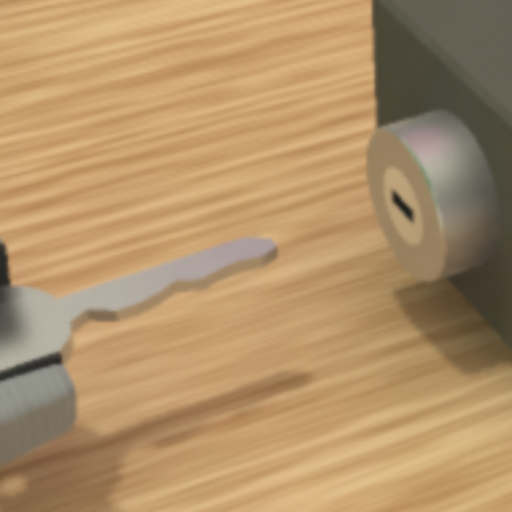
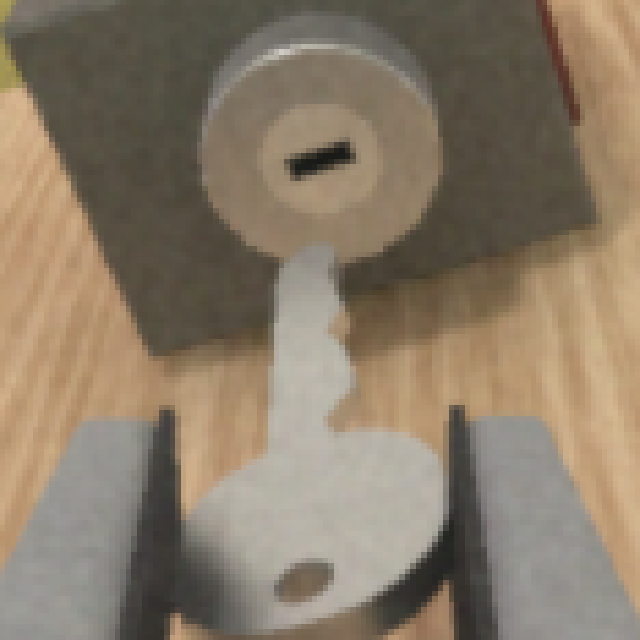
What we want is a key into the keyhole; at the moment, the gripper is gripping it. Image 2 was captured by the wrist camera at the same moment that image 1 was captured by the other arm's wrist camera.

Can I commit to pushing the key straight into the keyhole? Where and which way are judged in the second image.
Yes. It's lined up and straight, so push it straight in.
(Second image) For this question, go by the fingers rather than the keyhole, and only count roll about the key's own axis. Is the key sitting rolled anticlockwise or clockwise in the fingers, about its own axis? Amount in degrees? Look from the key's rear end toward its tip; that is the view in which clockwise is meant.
anticlockwise, 19°
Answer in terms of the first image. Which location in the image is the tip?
(274, 248)
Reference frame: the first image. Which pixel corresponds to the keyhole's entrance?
(403, 206)
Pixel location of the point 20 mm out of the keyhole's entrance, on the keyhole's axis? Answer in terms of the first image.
(285, 244)
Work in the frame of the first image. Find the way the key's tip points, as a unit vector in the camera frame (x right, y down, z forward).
[0.84, -0.34, 0.42]
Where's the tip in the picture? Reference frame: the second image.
(317, 254)
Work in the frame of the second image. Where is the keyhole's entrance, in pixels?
(320, 159)
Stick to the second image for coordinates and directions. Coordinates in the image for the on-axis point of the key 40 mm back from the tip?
(313, 522)
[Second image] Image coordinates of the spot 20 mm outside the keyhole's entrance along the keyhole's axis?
(319, 245)
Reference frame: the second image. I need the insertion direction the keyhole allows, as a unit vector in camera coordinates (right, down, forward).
[-0.01, -0.44, 0.90]
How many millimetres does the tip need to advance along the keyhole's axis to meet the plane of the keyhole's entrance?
22 mm
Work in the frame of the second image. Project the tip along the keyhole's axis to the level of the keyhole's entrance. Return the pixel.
(319, 160)
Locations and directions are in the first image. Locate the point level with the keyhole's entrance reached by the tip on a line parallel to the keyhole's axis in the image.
(402, 205)
